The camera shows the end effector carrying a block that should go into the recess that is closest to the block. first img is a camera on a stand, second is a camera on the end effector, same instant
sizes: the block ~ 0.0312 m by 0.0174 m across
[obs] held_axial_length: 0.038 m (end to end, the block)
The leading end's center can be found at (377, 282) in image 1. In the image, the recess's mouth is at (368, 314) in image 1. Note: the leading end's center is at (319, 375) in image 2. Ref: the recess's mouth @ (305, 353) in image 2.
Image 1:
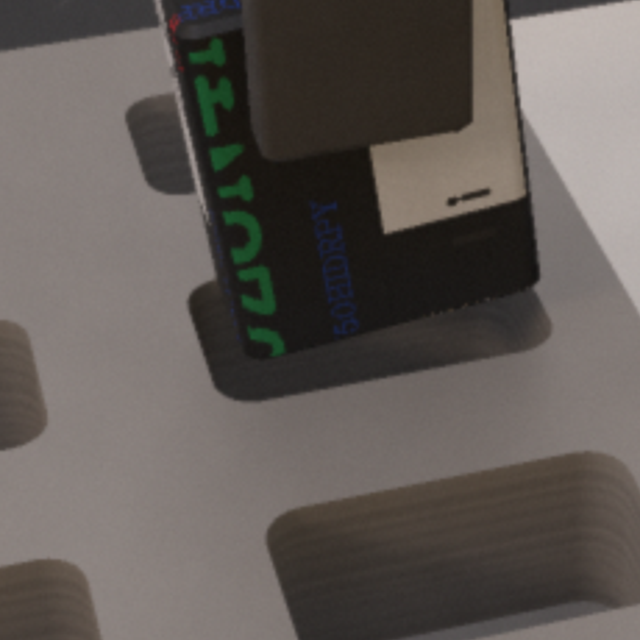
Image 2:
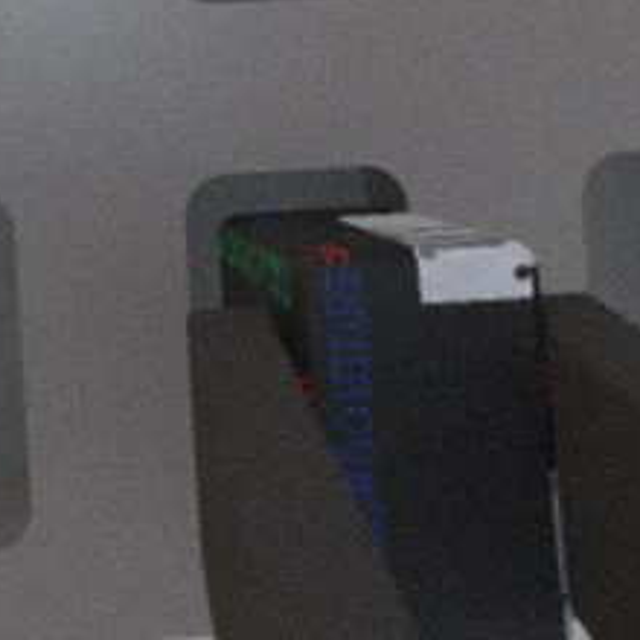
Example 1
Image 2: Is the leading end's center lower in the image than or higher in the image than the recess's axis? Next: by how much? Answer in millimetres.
lower, 1.3 mm

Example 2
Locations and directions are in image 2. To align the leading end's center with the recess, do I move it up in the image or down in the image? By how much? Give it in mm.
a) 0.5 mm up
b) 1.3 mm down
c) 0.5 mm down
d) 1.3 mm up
d
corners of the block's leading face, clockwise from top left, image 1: (223, 277), (492, 208), (536, 288), (255, 362)
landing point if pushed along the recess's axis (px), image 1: (378, 308)
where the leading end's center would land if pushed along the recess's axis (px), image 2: (313, 366)

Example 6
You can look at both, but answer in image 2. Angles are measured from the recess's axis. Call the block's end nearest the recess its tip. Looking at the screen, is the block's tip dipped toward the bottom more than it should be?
Yes
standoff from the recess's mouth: 3.2 mm

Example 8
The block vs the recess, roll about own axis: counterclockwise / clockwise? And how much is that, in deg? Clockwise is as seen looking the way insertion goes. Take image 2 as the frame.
0°

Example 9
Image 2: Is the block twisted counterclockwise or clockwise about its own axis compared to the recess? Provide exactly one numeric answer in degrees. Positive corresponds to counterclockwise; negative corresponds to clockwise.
0
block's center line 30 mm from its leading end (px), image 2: (403, 449)

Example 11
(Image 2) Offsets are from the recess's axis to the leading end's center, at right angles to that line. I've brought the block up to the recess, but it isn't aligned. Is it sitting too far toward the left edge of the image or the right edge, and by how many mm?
The right edge, 0.8 mm
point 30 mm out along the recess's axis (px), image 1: (355, 62)
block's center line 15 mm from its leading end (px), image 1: (356, 161)
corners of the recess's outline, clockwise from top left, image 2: (181, 176), (406, 163), (430, 531), (205, 542)
